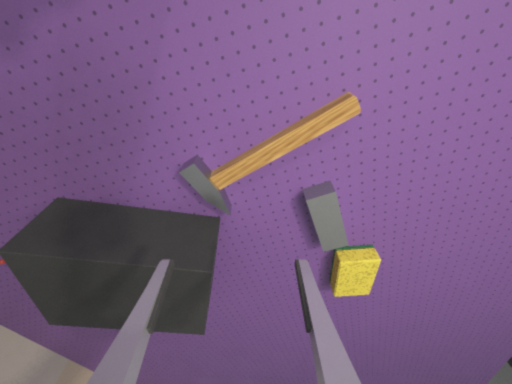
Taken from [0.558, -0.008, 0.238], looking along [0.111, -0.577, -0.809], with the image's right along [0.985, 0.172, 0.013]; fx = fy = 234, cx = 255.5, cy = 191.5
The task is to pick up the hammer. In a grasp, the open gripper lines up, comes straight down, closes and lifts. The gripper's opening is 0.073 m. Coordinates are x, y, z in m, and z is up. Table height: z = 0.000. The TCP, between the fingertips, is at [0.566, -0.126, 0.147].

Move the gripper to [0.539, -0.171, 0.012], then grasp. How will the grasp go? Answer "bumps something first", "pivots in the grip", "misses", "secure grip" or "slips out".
secure grip

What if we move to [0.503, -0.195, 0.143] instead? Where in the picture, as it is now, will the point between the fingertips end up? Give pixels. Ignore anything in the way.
[142, 306]

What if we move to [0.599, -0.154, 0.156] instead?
[278, 304]

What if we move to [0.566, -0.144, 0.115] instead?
[234, 240]

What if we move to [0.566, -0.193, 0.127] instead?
[226, 291]
